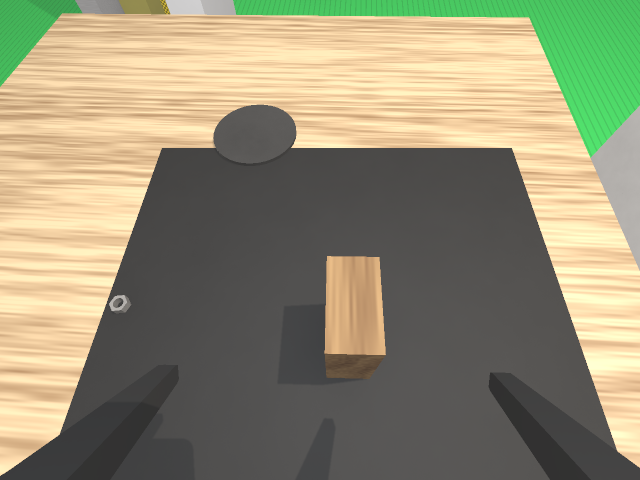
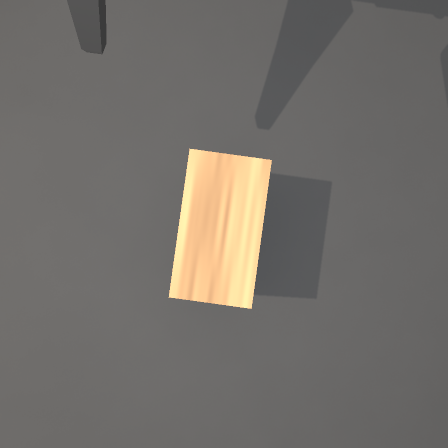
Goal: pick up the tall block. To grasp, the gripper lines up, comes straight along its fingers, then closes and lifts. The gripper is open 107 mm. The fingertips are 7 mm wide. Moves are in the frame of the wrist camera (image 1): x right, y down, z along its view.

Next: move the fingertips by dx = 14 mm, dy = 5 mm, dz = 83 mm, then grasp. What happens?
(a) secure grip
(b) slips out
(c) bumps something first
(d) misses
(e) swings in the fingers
a

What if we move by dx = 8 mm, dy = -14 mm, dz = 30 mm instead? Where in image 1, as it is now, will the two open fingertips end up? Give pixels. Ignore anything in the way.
(224, 313) and (472, 318)

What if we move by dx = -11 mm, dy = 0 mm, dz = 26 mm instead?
(177, 348) and (431, 353)
